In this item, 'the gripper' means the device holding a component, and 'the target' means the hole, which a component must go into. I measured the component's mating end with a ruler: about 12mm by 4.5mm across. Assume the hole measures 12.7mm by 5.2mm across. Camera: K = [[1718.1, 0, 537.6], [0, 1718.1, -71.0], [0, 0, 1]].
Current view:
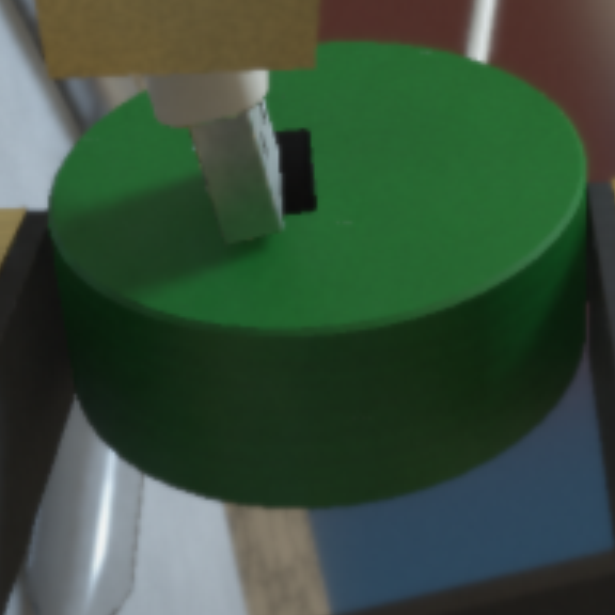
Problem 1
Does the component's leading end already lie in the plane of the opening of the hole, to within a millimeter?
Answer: yes

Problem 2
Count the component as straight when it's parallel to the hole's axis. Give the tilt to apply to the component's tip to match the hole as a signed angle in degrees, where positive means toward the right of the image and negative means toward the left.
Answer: -9°

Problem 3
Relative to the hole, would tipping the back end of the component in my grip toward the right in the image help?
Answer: Yes

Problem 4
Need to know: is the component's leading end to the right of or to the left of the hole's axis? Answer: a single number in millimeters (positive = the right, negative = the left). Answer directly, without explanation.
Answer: -2.4

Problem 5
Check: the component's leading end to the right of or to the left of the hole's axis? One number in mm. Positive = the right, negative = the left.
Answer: -2.4
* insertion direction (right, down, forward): [0.01, 0.91, 0.41]
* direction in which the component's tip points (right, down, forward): [0.17, 0.89, 0.43]
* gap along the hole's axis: 0.5 mm
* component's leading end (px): (252, 197)
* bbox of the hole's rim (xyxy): [246, 127, 318, 219]

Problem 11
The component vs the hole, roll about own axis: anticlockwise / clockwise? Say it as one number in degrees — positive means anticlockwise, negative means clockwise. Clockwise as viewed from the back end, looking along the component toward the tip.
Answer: 0

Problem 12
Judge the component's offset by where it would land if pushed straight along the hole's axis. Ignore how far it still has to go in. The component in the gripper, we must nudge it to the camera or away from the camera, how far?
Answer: Away from the camera, 4.0 mm.

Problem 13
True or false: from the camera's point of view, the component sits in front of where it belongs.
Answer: True
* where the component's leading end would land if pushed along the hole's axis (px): (253, 202)
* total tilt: 9 degrees
